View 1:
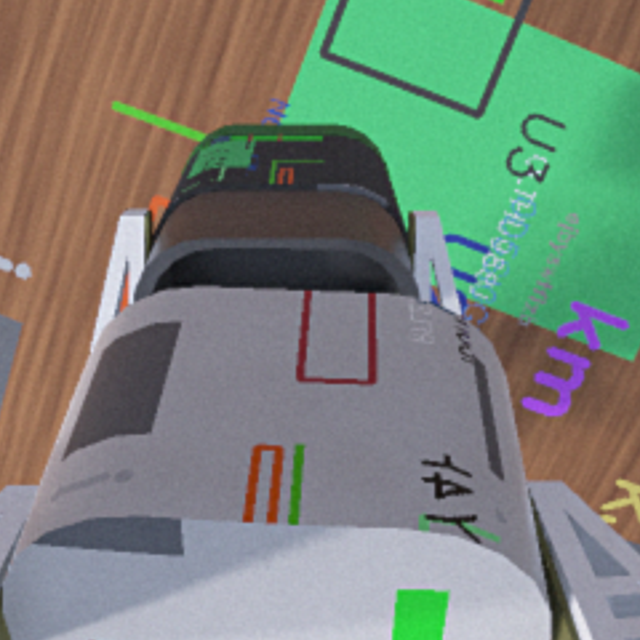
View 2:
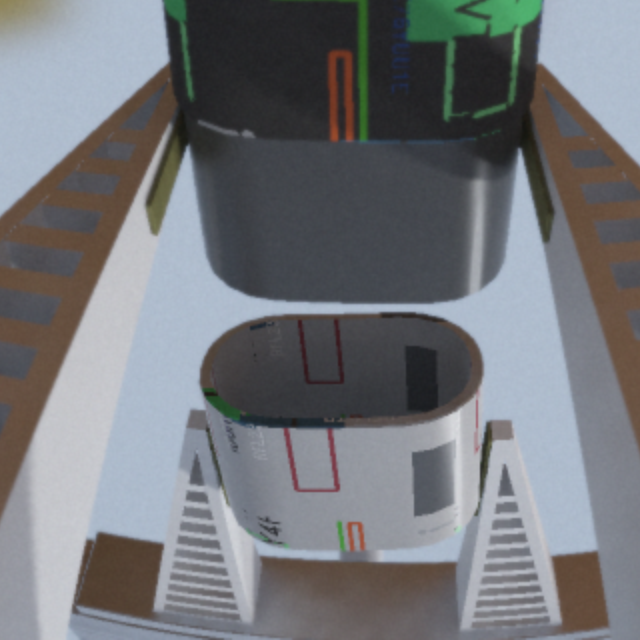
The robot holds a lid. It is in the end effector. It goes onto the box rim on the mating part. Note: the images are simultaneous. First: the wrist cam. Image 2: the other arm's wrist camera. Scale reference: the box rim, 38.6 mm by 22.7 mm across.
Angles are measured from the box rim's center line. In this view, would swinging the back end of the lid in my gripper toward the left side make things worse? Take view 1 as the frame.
Yes
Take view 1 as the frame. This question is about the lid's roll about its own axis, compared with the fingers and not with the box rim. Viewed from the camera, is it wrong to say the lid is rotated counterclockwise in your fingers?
Yes
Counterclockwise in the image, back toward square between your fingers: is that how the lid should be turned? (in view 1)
Yes
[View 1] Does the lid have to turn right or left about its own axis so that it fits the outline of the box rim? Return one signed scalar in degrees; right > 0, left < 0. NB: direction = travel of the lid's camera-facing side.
-1
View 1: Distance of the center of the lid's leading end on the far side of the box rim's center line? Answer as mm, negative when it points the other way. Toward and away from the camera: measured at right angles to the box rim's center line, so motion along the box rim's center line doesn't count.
-3
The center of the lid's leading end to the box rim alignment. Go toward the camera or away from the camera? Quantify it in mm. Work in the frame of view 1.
3 mm away
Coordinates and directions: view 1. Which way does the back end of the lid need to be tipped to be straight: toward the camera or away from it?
The back end needs to be tipped toward the camera.
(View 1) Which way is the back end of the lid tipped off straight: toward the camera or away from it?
The back end is tipped away from the camera.
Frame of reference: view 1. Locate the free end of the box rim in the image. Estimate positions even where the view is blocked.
[276, 320]
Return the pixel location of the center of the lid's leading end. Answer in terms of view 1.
[295, 404]
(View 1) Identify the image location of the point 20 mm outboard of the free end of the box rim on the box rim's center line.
[271, 385]
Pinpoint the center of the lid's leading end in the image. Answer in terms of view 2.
[340, 365]
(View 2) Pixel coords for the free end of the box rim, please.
[355, 241]
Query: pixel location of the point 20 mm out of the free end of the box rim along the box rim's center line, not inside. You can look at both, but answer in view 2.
[357, 338]
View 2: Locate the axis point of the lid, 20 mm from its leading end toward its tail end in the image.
[349, 446]
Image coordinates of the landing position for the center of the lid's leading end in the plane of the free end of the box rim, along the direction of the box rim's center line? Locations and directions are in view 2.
[334, 228]
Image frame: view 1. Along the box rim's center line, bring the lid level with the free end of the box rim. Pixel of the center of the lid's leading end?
[297, 302]
